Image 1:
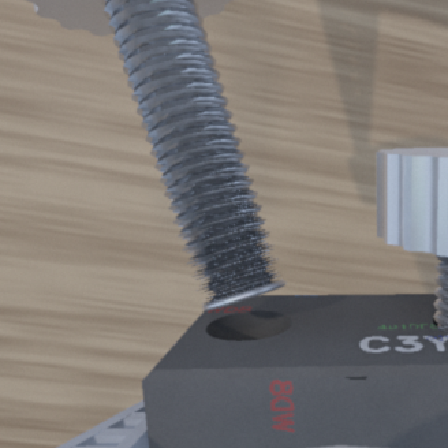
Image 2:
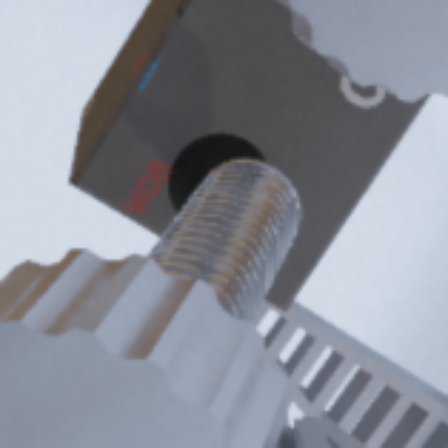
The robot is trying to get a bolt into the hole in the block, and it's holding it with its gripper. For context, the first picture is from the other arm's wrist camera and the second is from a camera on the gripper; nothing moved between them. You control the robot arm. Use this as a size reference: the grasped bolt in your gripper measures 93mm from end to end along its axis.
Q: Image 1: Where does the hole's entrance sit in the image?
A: (250, 324)
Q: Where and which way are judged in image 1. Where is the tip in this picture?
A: (246, 298)
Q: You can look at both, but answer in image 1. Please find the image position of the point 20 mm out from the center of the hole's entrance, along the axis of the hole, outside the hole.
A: (245, 244)
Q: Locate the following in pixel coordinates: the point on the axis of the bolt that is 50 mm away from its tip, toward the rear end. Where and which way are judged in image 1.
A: (178, 89)
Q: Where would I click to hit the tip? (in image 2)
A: (250, 206)
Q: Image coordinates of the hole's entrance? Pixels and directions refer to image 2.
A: (220, 184)
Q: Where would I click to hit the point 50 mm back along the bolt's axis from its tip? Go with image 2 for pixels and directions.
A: (172, 331)
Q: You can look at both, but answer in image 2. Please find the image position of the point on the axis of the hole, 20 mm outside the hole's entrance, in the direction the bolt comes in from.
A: (229, 210)
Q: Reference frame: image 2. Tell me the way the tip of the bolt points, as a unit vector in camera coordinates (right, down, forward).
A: [0.30, -0.32, 0.90]
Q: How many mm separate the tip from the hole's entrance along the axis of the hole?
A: 9 mm
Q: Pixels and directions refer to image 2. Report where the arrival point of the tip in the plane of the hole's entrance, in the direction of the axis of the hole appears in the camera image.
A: (245, 195)
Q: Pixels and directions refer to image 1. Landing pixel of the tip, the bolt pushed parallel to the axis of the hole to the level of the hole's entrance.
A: (248, 333)
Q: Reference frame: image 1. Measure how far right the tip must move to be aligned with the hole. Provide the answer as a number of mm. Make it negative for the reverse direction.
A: +1
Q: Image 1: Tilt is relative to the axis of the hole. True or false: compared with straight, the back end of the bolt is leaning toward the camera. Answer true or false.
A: false
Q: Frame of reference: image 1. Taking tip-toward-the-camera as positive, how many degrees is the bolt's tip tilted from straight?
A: 16 degrees
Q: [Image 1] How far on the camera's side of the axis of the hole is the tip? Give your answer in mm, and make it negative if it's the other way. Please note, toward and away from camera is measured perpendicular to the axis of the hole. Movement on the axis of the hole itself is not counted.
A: +5
